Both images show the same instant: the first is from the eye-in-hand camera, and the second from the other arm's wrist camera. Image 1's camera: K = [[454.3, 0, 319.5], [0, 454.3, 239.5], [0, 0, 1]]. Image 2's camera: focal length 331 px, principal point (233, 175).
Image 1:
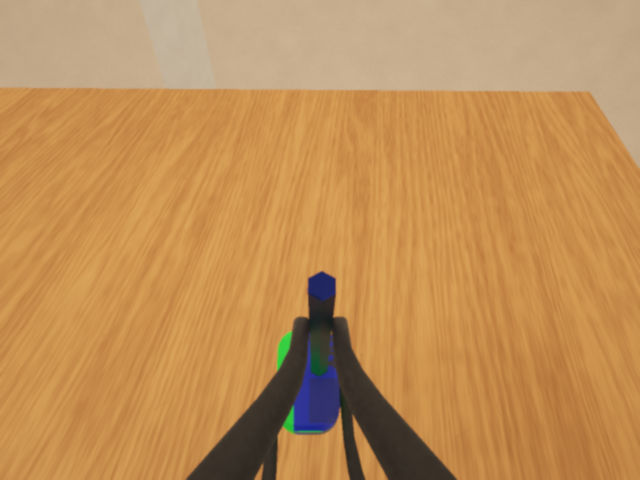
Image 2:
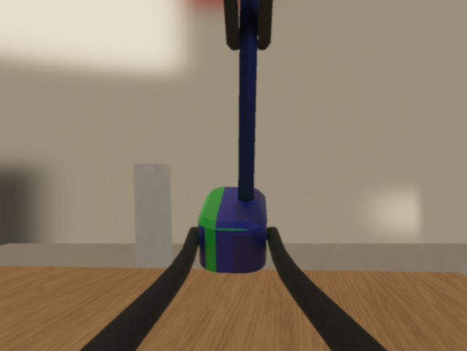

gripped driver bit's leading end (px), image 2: (245, 197)
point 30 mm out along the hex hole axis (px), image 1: (318, 345)

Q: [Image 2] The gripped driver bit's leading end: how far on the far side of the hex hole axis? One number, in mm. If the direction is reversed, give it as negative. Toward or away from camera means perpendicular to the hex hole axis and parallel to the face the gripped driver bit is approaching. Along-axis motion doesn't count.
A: -0.1
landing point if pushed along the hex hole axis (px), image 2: (245, 198)
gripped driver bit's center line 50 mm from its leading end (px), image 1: (320, 325)
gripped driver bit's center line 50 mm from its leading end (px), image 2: (248, 39)
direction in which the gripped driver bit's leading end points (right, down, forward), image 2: [0.00, 0.95, 0.30]

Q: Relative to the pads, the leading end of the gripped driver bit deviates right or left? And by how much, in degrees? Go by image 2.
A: left, 0.6°
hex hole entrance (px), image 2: (245, 198)
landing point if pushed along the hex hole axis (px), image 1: (319, 367)
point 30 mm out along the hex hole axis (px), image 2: (246, 108)
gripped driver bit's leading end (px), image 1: (319, 367)
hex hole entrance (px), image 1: (318, 367)
